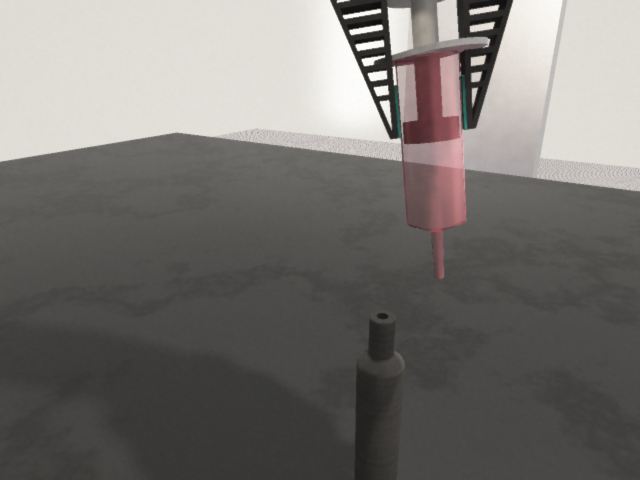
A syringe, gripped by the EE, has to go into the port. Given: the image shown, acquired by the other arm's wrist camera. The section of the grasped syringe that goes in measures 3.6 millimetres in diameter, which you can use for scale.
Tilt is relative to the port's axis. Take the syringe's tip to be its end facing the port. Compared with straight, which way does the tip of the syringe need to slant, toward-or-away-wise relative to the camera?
Away from the camera
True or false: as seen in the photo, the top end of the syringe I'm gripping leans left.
True
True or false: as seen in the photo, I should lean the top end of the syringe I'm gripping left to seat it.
False
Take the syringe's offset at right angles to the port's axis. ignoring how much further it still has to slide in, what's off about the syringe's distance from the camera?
it's too close
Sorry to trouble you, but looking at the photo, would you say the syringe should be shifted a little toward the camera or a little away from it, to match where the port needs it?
away
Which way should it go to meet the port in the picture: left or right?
Left
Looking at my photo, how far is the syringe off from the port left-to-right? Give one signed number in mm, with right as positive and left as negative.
+18 mm
